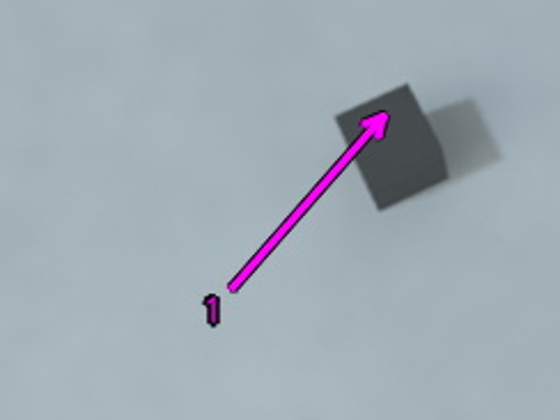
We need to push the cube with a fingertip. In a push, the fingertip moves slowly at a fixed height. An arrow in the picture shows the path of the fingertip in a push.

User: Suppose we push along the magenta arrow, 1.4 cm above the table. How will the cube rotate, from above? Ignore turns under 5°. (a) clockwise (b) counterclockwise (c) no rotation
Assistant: a
